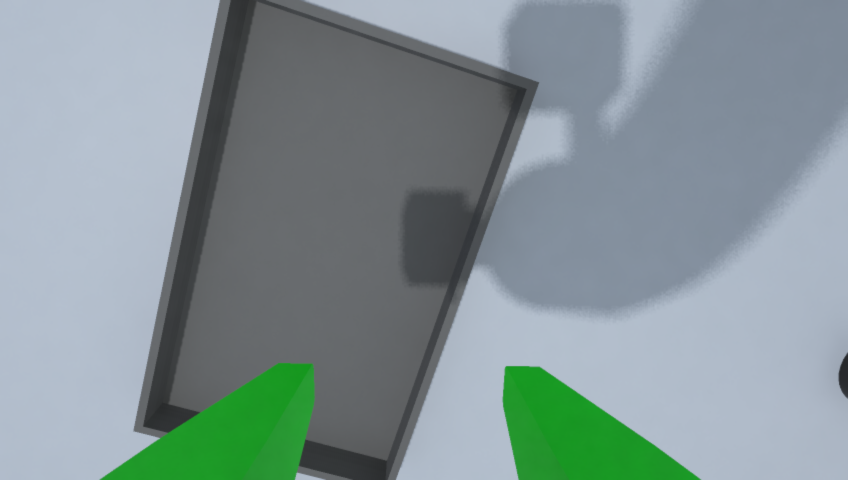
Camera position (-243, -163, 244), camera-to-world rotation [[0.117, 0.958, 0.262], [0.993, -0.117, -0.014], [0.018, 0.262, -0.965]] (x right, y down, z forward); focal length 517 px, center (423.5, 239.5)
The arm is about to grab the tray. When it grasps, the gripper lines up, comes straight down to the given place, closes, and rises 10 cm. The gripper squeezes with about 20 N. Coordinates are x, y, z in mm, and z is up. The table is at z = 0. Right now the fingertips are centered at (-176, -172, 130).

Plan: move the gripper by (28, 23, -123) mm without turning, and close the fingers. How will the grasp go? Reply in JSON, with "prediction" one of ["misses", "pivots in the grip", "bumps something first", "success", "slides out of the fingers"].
{"prediction": "success"}
